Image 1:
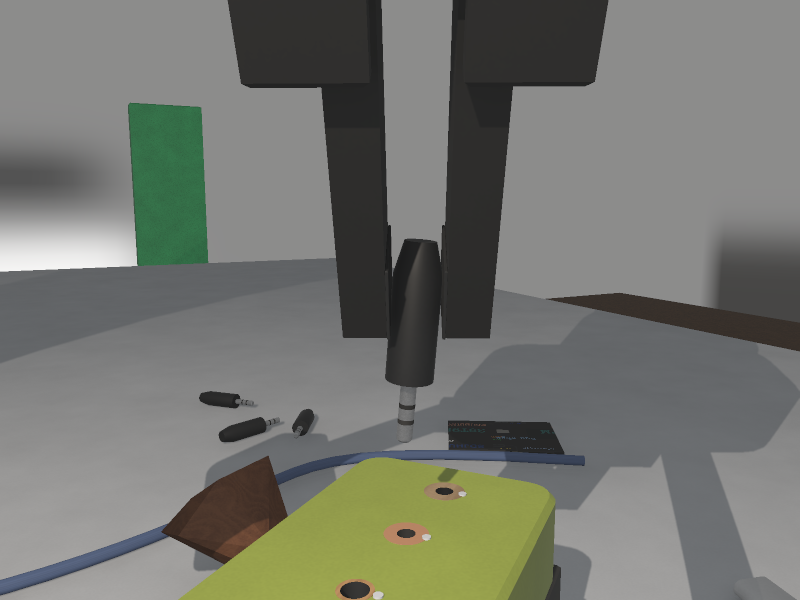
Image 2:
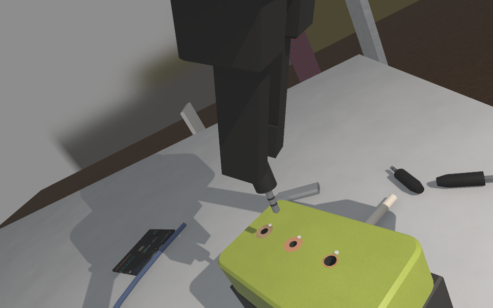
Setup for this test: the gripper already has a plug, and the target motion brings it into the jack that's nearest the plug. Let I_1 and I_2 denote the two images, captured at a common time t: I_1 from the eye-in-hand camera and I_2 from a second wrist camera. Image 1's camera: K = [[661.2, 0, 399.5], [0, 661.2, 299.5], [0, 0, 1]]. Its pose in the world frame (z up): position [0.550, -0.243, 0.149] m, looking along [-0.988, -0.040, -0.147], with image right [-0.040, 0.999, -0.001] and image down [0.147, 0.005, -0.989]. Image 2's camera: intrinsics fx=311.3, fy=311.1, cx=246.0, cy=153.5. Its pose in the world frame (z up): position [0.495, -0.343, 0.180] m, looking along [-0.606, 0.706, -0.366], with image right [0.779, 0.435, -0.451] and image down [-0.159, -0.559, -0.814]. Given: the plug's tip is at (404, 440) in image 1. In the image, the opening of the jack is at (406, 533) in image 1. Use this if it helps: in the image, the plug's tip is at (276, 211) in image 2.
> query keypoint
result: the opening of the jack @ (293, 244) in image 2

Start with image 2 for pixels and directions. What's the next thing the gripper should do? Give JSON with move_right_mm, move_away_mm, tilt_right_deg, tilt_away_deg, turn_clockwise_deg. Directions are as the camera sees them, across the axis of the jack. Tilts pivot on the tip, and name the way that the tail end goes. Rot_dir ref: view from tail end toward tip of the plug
{"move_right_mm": -0.9, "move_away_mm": 1.3, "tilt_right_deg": -5, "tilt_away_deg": -2, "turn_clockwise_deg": 0}
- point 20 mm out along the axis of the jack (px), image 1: (406, 448)
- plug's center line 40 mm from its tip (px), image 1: (419, 258)
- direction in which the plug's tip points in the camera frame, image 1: [-0.08, 0.98, 0.19]
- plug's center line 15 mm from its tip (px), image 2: (265, 185)
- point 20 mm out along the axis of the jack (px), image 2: (276, 214)
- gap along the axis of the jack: 22 mm
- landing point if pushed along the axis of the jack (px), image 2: (295, 244)
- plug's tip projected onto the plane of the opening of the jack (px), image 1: (404, 536)
